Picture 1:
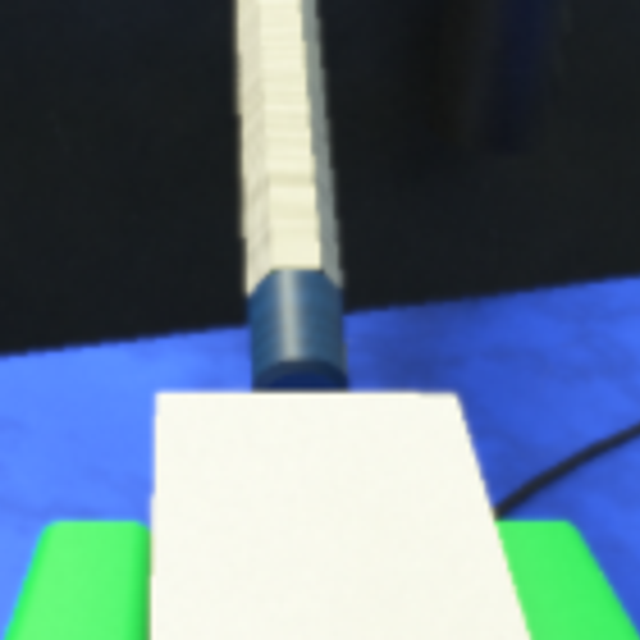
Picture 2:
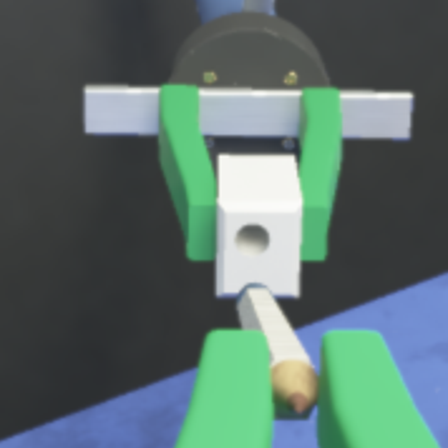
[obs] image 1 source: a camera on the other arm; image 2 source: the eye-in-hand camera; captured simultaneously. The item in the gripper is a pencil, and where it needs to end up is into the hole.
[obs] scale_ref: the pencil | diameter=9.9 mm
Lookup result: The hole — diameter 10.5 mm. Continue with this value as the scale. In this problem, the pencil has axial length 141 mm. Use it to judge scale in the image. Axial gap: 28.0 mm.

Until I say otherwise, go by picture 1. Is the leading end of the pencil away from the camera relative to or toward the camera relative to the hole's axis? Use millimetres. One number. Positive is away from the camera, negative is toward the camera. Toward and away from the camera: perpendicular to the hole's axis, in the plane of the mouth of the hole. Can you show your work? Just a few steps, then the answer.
Picture 1: leading end at (301, 398), hole at (324, 502)
Picture 2: leading end at (254, 300), hole at (252, 239)
Let g be the gap along the axis, d the offset away from picture 1's camera, and s the offset to the right in picture 1
s ≈ -0.8 mm
In picture 1 it looks 10.2 mm out along the axis: 0.51 g - 0.86 d = 10.2
In picture 2 it looks 16.1 mm out along the axis: 0.42 g + 0.88 d - 0.21 s = 16.1
Solving: g = 28.0 mm, d = 4.7 mm
So: 4.7

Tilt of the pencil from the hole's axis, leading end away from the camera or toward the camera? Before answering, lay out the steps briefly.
Leading end at (301, 398)
50 mm back along its center line: (280, 75)
If it were straight, that would be at (277, 213)
The difference has a component of 146.5 px toward the camera
At about 7.69 px/mm, that's 146.5 / 7.69 = 19.1 mm
Its tail end leans asin(19.1 / 50) = 22° that way, so its leading end points away from the camera
So: away

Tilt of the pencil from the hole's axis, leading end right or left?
left
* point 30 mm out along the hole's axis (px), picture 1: (302, 347)
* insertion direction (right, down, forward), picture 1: [0.06, 0.28, -0.96]
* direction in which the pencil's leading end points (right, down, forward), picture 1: [0.05, 0.63, -0.78]
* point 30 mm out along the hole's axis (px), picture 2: (255, 288)
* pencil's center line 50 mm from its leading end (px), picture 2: (264, 323)
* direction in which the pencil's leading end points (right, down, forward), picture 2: [-0.09, 0.13, 0.99]
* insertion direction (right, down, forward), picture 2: [-0.07, -0.26, 0.96]
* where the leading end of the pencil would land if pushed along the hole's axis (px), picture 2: (252, 254)
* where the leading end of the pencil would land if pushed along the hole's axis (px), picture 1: (321, 551)
